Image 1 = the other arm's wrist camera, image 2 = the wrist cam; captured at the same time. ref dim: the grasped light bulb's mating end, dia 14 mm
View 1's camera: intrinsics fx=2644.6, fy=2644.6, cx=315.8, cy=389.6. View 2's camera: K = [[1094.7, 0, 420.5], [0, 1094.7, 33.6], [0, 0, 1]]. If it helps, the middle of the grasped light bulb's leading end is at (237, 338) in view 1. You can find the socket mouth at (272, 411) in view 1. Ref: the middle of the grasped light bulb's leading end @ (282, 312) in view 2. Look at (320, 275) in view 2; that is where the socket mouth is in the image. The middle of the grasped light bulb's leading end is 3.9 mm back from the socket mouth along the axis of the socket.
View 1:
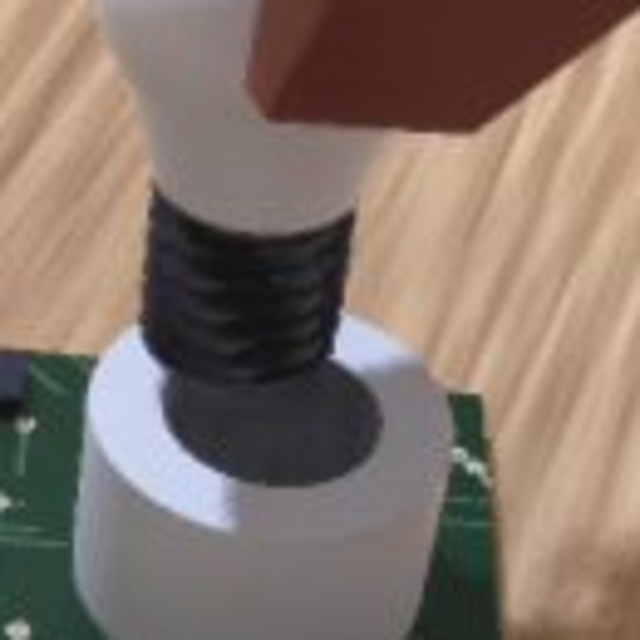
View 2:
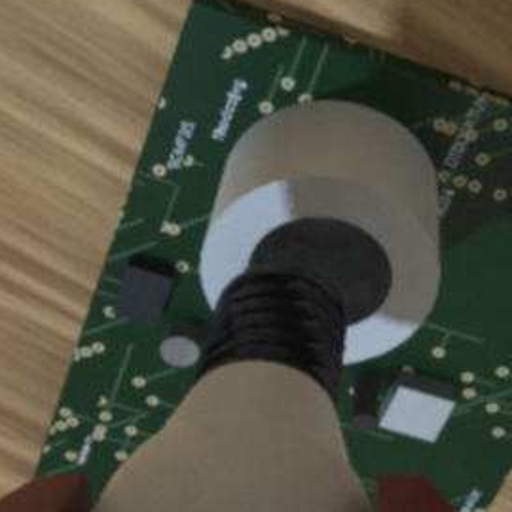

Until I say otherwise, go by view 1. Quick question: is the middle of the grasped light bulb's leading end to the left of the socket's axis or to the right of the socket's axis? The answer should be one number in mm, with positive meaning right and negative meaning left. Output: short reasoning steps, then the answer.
Leading end at (237, 338), socket at (272, 411)
Gap along the axis ≈ 3.9 mm
Pushed straight in, it lands at (231, 381)
Its miss has a component of 45.6 px left
Scale that way ≈ 14.43 px/mm
Offset = 45.6 / 14.43 = 3.2 mm
=> -3.2
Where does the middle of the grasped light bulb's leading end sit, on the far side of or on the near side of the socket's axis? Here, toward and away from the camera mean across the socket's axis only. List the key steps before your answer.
View 1: leading end at (237, 338), socket at (272, 411)
View 2: leading end at (282, 312), socket at (320, 275)
Let g be the gap along the axis, d the offset away from view 1's camera, and s the offset to the right in view 1
s ≈ -3.2 mm
In view 1 it looks 4.6 mm out along the axis: 0.76 g + 0.65 d + 0.01 s = 4.6
In view 2 it looks -3.4 mm across the axis (right is positive): -0.95 d + 0.31 s = -3.4
Solving: g = 3.9 mm, d = 2.5 mm
=> Far side
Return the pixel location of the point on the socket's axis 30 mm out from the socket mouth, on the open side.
(331, 46)
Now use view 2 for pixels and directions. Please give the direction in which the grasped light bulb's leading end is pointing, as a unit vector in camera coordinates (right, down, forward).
[0.03, -0.47, 0.88]
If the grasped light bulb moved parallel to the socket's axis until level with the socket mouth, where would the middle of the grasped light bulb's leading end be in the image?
(286, 288)
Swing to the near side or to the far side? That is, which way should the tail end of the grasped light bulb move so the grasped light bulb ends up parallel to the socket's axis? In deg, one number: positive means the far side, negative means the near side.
-1
